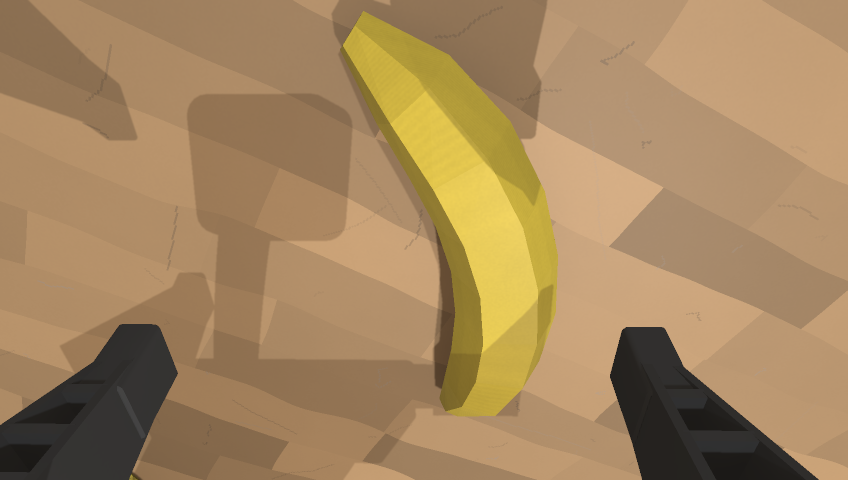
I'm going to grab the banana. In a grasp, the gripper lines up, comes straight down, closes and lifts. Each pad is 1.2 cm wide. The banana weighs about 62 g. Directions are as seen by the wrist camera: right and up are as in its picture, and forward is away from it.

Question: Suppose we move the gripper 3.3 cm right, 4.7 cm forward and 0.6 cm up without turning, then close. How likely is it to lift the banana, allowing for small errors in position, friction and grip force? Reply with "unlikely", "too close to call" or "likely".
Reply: too close to call
